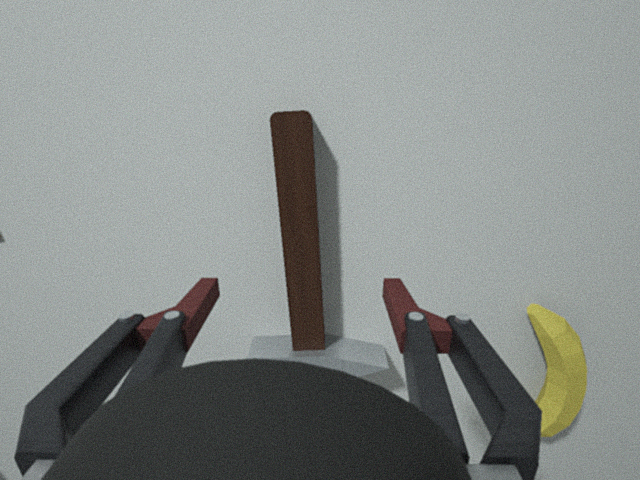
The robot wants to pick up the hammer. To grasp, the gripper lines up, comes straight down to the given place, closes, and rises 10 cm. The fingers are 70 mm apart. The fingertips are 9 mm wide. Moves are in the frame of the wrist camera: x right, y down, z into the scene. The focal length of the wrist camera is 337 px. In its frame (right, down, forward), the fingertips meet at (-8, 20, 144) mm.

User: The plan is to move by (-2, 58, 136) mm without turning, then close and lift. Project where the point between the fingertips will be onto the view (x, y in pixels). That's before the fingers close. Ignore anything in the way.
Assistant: (308, 334)

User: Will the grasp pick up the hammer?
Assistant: Yes.

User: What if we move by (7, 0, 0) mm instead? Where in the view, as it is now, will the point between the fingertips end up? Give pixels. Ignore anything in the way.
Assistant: (317, 286)

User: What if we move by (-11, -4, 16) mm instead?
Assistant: (279, 273)

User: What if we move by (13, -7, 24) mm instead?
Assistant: (329, 266)

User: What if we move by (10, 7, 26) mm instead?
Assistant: (323, 293)
